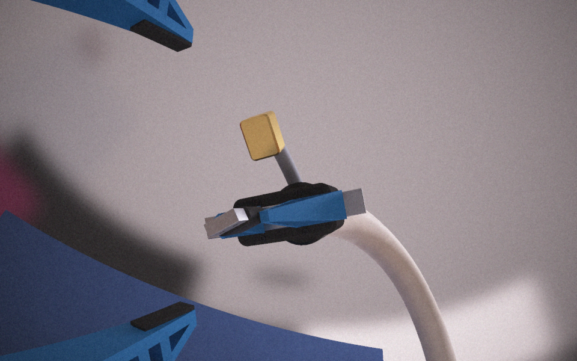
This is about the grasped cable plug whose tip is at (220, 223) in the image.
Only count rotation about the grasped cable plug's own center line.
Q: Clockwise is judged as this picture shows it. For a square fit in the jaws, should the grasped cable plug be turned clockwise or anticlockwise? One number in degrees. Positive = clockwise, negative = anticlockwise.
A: 17
